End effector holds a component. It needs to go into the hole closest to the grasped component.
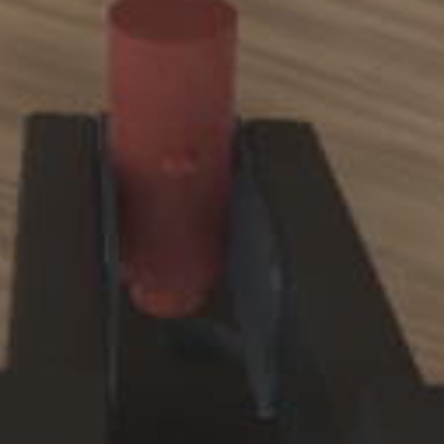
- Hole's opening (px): (201, 341)
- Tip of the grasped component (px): (167, 295)
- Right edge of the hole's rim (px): (240, 345)
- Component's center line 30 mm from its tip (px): (171, 72)
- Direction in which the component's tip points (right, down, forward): [0.04, 0.90, 0.43]
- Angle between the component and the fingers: 84 degrees
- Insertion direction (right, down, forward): [0.01, 0.93, 0.37]
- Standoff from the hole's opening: 0.86 cm
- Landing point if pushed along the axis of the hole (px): (164, 355)
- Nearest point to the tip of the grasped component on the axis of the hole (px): (204, 282)
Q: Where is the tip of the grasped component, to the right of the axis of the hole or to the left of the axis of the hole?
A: Left
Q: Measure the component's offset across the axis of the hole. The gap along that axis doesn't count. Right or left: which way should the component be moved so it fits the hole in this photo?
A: right
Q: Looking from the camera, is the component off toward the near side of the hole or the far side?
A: Near side
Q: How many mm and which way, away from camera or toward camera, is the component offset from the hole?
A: 3.3 mm toward the camera.
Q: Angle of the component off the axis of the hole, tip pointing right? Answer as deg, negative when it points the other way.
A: 1
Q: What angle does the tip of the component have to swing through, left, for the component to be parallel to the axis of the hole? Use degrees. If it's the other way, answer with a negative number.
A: 1
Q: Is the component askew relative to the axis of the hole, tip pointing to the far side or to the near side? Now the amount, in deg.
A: Far side, 4 degrees
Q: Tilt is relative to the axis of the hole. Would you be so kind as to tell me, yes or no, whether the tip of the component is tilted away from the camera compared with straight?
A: Yes
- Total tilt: 4 degrees
